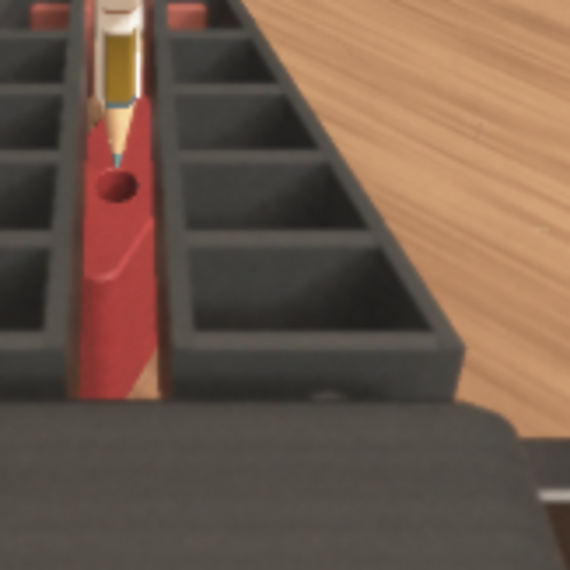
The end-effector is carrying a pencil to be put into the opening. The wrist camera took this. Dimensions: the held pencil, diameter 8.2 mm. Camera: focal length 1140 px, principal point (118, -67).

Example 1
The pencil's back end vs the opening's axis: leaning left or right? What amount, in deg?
0°
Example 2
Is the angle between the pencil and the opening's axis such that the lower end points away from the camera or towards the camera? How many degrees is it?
0°
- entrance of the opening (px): (116, 185)
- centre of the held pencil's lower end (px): (116, 165)
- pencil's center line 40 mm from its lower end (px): (118, 9)
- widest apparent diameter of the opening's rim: 43 px
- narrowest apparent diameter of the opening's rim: 32 px
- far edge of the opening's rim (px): (116, 168)
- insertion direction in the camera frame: [0.00, 0.82, 0.58]
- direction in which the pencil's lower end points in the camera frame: [-0.01, 0.81, 0.58]
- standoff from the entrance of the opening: 0.4 cm
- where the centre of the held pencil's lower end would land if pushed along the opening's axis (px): (116, 180)
